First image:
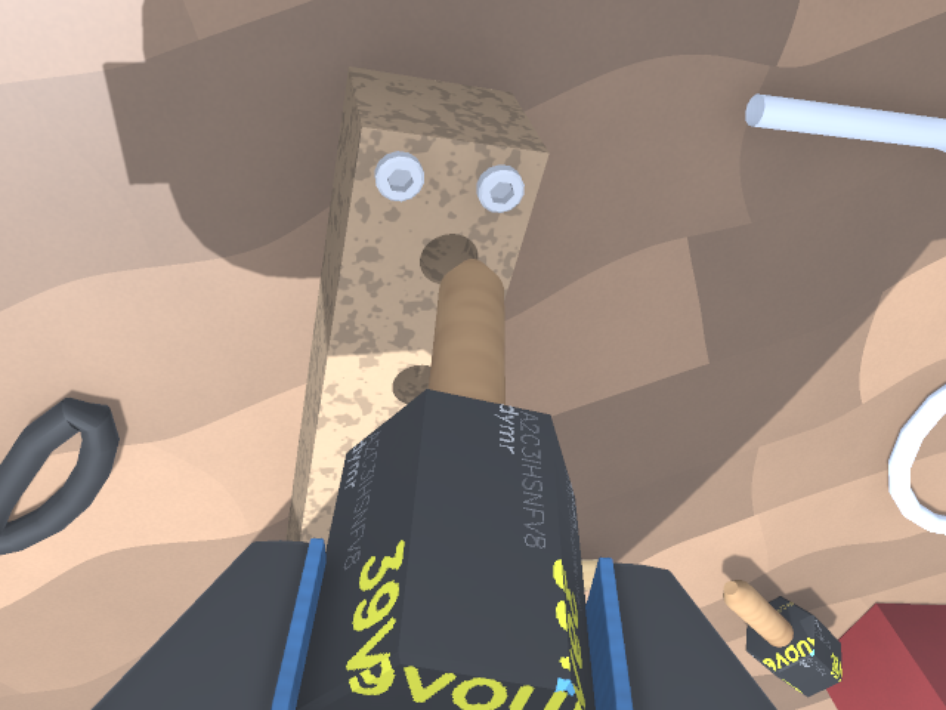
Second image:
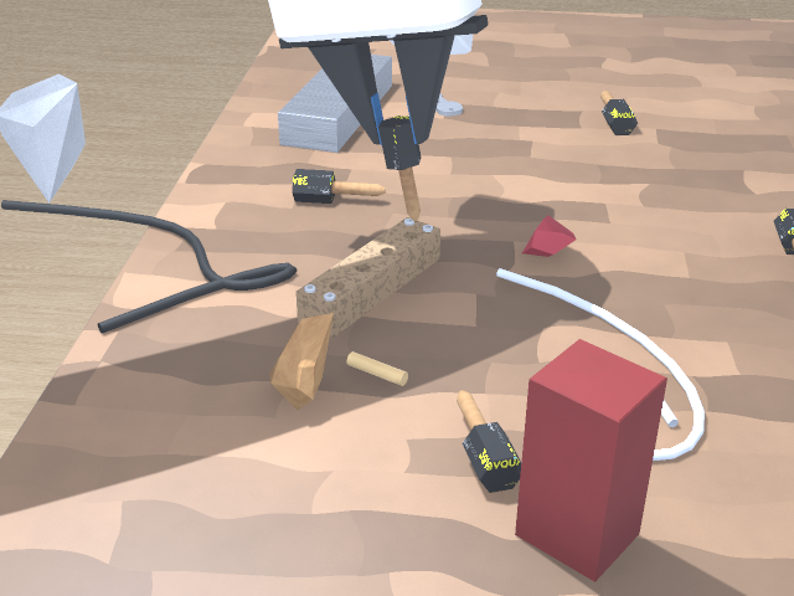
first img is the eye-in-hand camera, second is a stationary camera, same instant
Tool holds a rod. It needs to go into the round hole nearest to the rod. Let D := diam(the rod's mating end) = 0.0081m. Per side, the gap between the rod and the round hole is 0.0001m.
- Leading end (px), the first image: (472, 271)
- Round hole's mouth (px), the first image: (449, 259)
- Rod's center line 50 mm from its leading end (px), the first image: (456, 611)
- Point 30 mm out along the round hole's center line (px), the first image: (495, 404)
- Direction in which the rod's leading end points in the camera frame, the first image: [0.04, -0.63, 0.78]
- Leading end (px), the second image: (415, 219)
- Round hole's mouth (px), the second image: (410, 235)
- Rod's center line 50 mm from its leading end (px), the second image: (399, 139)
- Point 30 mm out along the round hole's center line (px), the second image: (411, 189)
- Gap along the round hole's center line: 9 mm
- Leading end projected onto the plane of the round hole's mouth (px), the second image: (415, 233)
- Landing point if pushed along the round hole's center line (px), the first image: (459, 234)
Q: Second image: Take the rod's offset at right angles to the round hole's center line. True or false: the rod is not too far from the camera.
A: False
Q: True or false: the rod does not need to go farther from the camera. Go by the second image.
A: True
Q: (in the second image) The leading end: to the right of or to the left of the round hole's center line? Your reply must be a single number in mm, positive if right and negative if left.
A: 3
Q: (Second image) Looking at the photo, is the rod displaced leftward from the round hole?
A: No
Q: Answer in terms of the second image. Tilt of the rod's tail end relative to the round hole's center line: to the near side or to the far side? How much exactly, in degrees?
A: Far side, 6°
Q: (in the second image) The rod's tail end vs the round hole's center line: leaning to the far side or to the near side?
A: Far side
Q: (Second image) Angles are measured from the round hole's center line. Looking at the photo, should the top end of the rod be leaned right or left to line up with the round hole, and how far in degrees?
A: Right, 11°
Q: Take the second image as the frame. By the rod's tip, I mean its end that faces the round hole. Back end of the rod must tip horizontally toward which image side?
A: Right
